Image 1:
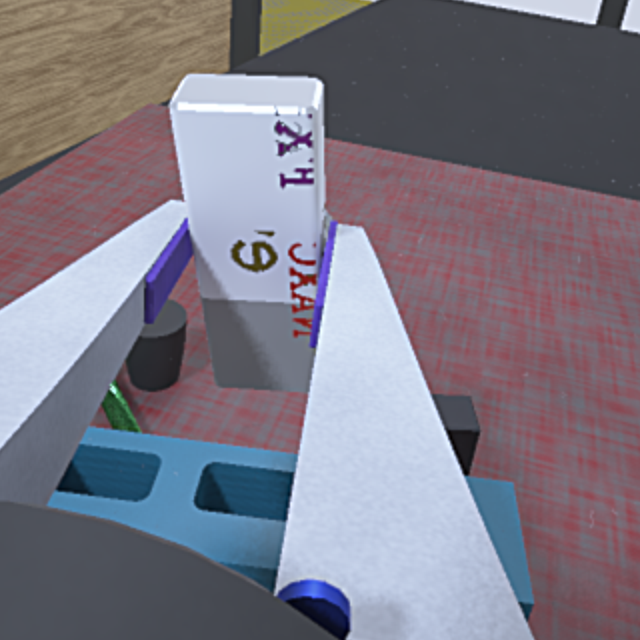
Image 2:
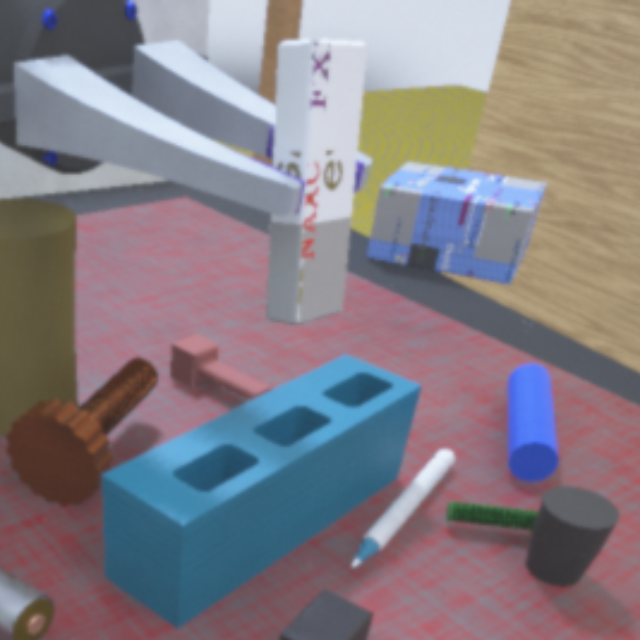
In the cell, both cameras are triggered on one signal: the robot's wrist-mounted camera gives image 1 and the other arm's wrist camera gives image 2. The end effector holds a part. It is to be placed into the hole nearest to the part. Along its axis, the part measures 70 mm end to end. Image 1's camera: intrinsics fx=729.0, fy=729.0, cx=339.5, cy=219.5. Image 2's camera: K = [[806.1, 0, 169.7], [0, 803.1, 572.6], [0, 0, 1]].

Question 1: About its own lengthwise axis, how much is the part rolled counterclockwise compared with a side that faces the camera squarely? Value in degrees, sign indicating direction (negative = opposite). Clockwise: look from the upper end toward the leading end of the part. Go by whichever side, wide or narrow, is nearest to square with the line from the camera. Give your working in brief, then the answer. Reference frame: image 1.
Across its leading end, its midline runs from [222, 368] to [322, 374]
Square to the camera, that would run from [221, 376] to [322, 365]
So it's rolled about 13° clockwise
Answer: -13
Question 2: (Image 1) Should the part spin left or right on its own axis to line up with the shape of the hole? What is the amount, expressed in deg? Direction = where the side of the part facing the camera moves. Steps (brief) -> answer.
Across its leading end, its midline runs from [222, 368] to [322, 374]
Matched to the hole, that would run from [222, 368] to [322, 374]
So it's rolled about 0°
Answer: 0 degrees
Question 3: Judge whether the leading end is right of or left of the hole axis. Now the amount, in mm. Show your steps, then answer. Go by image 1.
Leading end at [272, 371], hole at [252, 491]
Gap along the axis ≈ 39.2 mm
Pushed straight in, it lands at [263, 492]
Its miss has a component of 10.7 px right
Scale that way ≈ 4.0 px/mm
Offset = 10.7 / 4.0 = 2.7 mm
Answer: 2.7 mm right
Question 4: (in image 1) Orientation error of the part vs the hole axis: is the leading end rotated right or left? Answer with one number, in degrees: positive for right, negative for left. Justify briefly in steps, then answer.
Leading end at [272, 371]
50 mm back along its center line: [256, 188]
If it were straight, that would be at [288, 170]
The difference has a component of 30.1 px left
At about 5.33 px/mm, that's 30.1 / 5.33 = 5.6 mm
Its upper end leans asin(5.6 / 50) = 6° that way, so its leading end points right
Answer: 6
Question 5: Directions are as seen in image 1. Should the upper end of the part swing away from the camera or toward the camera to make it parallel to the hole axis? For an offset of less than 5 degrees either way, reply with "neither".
away
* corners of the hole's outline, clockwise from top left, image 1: [205, 460], [310, 474], [303, 524], [190, 509]
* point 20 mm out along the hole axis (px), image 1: [256, 432]
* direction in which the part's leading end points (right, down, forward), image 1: [0.00, 0.80, 0.60]
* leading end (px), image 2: [304, 316]
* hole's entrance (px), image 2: [292, 425]
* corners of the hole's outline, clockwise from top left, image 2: [248, 430], [299, 403], [335, 420], [285, 448]
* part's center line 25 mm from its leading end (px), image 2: [310, 227]
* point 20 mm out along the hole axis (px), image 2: [301, 370]
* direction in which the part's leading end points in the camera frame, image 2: [0.01, 0.86, 0.50]
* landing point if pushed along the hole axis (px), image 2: [288, 428]
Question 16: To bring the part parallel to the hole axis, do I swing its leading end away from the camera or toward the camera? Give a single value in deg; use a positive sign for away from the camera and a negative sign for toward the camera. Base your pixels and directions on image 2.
10
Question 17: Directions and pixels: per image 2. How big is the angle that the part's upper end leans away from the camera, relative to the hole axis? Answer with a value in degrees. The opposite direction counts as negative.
10
